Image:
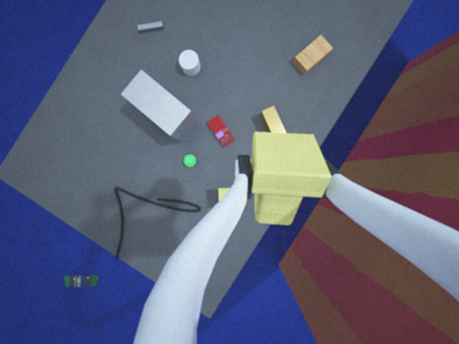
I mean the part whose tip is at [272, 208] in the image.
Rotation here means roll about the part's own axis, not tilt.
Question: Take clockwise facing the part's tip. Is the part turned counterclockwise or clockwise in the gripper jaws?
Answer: Counterclockwise
